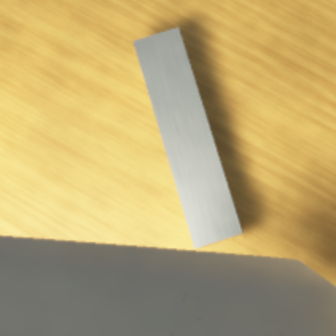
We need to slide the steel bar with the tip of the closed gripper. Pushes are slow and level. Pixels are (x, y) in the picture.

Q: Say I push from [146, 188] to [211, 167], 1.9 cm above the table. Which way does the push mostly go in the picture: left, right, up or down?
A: right

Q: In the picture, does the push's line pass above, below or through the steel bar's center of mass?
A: Below it

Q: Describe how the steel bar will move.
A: It slides, and turns counterclockwise by about 25° (seen from above).
